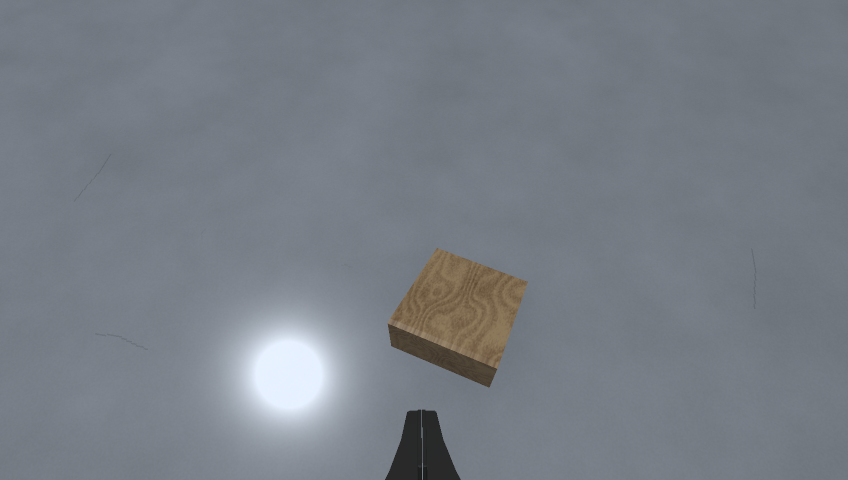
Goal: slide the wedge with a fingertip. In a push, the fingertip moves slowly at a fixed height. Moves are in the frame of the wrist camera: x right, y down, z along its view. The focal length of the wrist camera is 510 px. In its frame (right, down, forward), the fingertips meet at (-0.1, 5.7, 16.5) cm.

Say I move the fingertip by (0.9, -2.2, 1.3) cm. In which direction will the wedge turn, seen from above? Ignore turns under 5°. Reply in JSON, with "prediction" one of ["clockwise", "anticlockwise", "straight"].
{"prediction": "straight"}
